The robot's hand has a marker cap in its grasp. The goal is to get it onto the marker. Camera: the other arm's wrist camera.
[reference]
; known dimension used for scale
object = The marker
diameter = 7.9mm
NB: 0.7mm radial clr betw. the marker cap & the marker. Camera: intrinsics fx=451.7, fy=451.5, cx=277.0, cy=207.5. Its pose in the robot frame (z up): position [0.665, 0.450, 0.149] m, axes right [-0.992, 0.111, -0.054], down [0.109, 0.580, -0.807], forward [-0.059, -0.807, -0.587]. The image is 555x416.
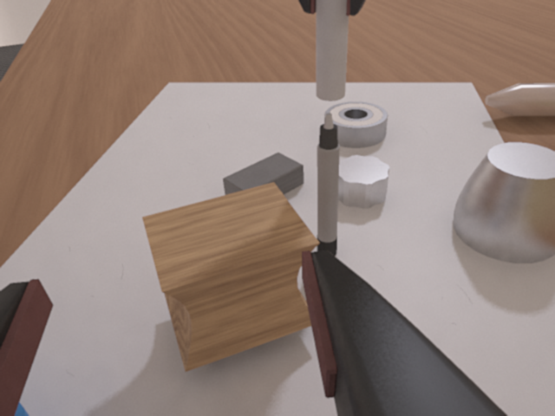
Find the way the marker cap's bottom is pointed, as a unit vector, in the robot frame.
[0.00, -0.03, -1.00]
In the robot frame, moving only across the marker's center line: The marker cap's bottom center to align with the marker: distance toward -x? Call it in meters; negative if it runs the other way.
-0.0019
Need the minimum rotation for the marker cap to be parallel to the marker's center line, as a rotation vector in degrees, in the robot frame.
[2, 0, 0]
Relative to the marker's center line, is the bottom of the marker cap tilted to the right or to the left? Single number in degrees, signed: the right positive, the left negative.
0
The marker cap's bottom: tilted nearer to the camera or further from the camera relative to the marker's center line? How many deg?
Further, 2 degrees
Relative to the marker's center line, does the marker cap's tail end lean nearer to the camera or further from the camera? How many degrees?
Nearer, 2 degrees
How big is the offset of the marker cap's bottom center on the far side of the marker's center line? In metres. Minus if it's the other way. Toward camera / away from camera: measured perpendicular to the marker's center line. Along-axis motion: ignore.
0.0064
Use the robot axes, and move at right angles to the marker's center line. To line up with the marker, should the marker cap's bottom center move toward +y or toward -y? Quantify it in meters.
+y, 0.0062 m
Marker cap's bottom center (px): (330, 95)
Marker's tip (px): (328, 114)
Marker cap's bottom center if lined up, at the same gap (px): (329, 101)
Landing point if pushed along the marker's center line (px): (330, 107)
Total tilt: 2 degrees
